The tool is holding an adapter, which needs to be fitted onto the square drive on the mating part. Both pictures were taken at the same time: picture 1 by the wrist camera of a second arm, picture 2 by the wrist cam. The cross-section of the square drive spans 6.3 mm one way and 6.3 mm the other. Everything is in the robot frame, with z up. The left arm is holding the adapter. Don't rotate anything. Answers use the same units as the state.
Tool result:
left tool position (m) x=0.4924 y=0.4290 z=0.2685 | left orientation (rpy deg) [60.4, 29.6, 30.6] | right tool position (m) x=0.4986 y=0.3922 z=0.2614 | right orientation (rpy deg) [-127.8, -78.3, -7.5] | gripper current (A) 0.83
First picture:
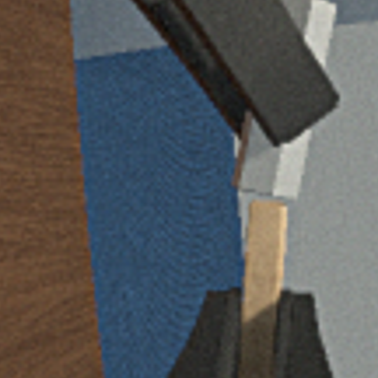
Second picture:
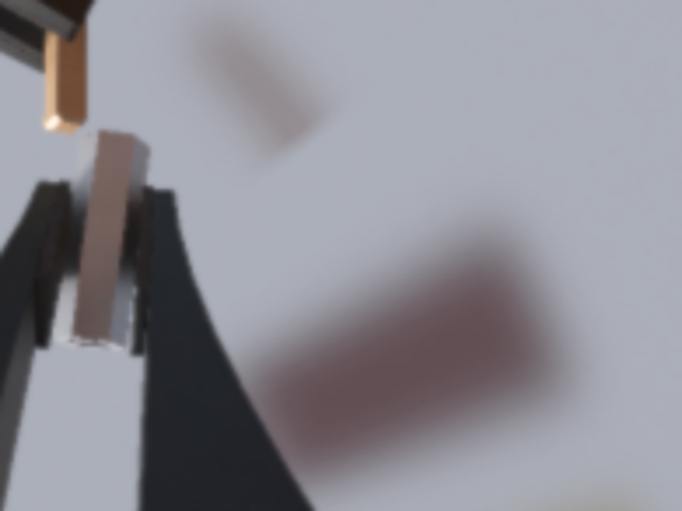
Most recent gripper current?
0.83 A
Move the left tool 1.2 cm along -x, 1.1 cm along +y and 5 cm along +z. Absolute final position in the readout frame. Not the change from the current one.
x=0.4804 y=0.4400 z=0.3185
